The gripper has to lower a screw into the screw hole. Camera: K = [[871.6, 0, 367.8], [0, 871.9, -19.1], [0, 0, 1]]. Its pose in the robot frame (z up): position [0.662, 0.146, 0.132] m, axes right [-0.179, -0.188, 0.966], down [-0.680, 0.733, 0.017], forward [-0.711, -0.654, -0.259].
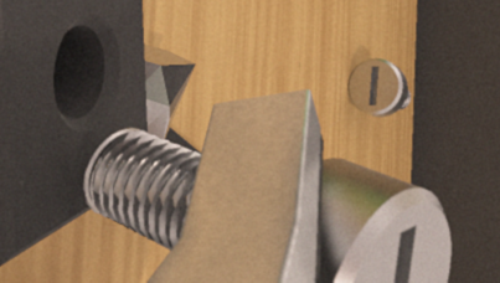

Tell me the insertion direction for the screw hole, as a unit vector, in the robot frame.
[0.00, 0.00, -1.00]

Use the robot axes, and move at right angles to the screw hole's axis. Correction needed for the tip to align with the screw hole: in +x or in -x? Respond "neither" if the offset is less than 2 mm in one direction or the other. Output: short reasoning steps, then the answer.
Move down in the image ≈ -16.5 mm, along [-0.53, 0.85, 0.00]
Move away from the camera ≈ -3.0 mm, along [-0.85, -0.53, 0.00]
x: -16.5 × -0.53 + -3.0 × -0.85 = 11.3 mm
Answer: +x

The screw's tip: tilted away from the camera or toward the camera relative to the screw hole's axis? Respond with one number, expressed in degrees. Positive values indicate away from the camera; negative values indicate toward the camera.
18

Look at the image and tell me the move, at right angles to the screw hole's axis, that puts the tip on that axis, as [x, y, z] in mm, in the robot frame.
[11.3, -12.3, 0.0]

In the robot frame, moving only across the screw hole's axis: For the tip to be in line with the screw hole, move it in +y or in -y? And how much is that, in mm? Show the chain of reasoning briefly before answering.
Move down in the image ≈ -16.5 mm, along [-0.53, 0.85, 0.00]
Move away from the camera ≈ -3.0 mm, along [-0.85, -0.53, 0.00]
y: -16.5 × 0.85 + -3.0 × -0.53 = -12.4 mm
Answer: -y, 12.4 mm

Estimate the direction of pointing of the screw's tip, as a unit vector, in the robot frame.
[-0.14, -0.35, -0.93]

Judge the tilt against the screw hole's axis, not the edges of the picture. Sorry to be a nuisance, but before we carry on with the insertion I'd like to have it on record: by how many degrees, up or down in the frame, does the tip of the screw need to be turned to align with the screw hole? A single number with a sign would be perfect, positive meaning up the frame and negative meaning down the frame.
-13°

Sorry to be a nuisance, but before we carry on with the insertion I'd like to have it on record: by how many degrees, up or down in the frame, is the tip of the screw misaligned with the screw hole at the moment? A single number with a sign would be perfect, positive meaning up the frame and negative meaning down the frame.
+13°
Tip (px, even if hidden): (118, 170)
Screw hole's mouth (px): (88, 72)
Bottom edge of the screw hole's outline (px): (83, 120)
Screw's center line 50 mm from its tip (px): (345, 275)
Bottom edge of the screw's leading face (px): (107, 210)
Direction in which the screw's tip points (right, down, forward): [-0.80, -0.18, 0.57]
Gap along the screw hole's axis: 6.3 mm
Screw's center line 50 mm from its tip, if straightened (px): (398, 193)
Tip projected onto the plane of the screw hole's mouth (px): (87, 167)
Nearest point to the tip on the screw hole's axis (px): (120, 74)
